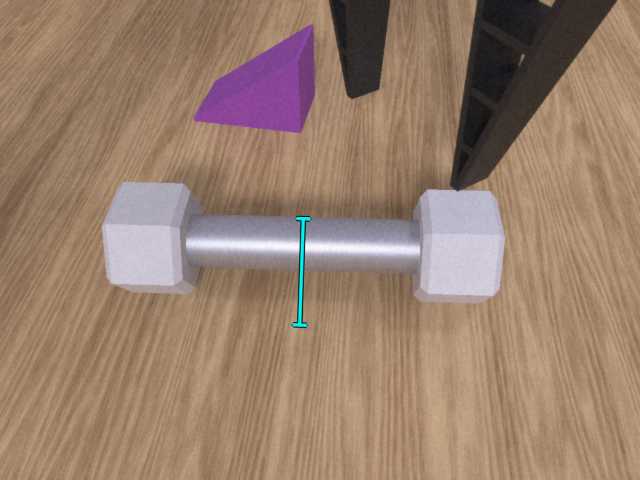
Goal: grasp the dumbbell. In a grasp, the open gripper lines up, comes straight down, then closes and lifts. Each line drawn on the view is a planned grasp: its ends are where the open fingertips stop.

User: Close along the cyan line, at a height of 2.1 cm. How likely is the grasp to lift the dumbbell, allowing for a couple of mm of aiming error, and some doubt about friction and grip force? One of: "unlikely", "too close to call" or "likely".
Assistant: likely

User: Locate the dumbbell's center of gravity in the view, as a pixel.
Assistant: [303, 243]
